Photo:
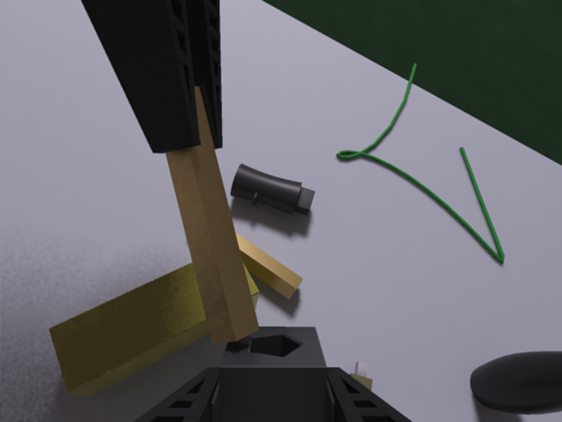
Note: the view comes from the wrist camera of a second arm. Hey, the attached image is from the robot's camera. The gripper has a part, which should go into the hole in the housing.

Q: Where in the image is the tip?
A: [236, 333]
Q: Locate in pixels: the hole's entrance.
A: [273, 343]
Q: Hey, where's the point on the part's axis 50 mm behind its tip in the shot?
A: [195, 171]
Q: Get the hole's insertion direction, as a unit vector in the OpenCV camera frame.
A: [-0.01, 1.00, 0.08]
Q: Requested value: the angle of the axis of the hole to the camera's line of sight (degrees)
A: 65.9°
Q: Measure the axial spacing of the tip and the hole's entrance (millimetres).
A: 2.8 mm
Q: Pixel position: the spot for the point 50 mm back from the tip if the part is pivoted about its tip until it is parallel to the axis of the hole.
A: [235, 164]
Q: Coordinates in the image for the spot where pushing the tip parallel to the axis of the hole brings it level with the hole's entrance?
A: [236, 343]
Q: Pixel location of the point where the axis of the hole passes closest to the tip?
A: [273, 334]
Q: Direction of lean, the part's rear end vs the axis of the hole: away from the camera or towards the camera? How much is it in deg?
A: Away, 6.6°
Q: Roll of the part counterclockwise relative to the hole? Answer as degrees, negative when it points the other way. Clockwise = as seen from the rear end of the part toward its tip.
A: -10.4
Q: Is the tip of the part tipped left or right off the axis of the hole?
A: Right
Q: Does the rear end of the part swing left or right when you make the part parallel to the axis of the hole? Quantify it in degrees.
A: Right, 14.2°
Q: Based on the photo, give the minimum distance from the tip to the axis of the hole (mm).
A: 11.2 mm
